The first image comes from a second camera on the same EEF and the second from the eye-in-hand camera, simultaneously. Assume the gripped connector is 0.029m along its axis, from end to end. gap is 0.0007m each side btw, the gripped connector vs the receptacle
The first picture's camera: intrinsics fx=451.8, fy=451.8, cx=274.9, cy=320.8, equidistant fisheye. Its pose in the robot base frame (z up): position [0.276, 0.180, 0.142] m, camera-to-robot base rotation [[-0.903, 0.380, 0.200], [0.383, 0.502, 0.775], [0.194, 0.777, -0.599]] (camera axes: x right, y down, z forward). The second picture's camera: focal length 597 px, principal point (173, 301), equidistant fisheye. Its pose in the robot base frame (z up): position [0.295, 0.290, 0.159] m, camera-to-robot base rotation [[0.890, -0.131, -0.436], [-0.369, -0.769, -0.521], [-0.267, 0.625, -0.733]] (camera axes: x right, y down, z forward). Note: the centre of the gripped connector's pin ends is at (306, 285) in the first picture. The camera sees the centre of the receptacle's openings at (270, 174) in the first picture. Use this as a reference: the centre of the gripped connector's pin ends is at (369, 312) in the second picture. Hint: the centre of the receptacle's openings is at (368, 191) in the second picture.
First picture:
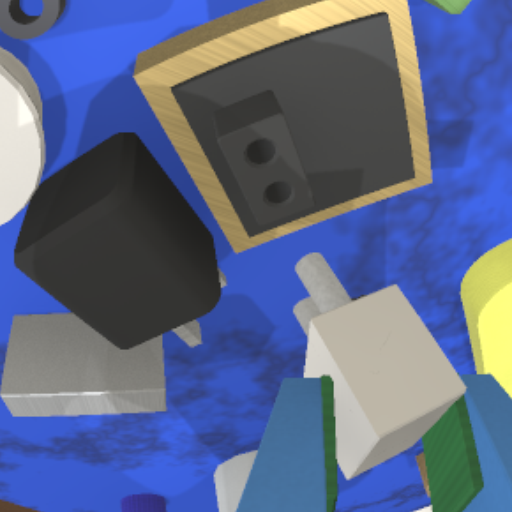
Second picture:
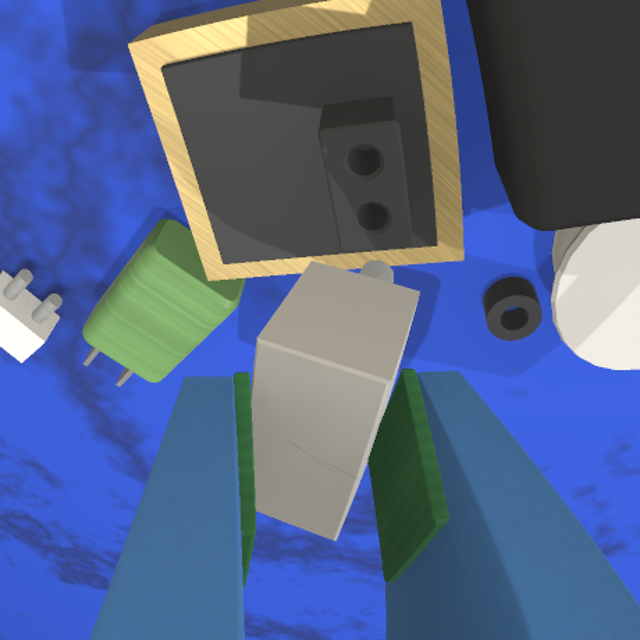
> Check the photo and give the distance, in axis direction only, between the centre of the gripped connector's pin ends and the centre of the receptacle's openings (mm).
34.1 mm
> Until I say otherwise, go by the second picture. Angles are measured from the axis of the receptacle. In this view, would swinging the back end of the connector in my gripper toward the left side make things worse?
Yes
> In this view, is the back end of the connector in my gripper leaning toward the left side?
Yes
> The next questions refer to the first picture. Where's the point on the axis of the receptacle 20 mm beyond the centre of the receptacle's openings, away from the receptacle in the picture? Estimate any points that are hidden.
(290, 233)
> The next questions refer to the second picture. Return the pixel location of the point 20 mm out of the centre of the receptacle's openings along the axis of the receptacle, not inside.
(368, 251)
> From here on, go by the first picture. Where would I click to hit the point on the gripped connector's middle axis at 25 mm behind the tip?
(384, 416)
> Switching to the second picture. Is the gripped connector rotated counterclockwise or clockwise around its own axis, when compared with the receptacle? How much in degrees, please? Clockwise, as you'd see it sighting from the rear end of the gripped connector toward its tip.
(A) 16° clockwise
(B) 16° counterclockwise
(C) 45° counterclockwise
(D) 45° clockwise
A
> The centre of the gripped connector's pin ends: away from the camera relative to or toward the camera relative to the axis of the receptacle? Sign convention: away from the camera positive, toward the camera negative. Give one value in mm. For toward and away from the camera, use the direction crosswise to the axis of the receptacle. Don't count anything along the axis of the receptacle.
0.7
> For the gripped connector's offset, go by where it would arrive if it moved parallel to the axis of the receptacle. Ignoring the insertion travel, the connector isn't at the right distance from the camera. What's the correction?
Bring it closer to the camera.
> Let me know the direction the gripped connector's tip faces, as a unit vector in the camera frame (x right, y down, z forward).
[0.48, -0.48, 0.73]
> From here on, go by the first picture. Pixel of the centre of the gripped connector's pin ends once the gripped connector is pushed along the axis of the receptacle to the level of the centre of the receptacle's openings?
(268, 172)
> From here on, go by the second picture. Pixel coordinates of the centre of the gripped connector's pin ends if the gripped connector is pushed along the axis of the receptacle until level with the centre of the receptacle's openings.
(370, 194)
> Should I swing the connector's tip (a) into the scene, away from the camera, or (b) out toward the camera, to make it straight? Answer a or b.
b
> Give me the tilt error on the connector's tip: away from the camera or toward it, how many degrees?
Away from the camera, 9°
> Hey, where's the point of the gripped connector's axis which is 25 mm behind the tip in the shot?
(315, 427)
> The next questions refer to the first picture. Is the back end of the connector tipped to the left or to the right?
right
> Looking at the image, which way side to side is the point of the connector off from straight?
Left
